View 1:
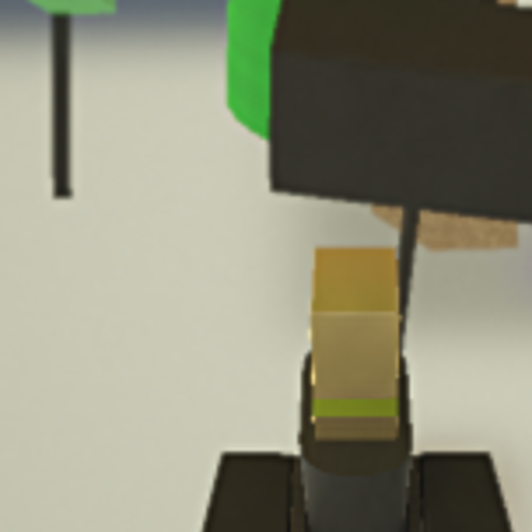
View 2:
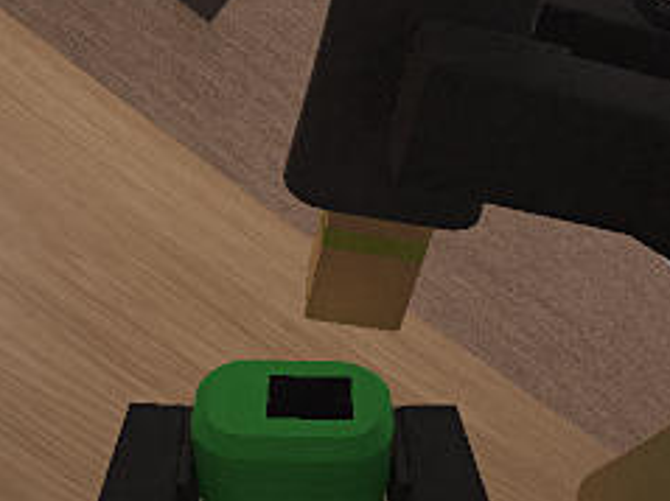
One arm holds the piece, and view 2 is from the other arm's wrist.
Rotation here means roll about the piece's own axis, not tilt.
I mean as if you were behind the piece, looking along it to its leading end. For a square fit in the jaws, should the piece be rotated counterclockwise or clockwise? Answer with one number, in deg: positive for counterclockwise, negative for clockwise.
0.0
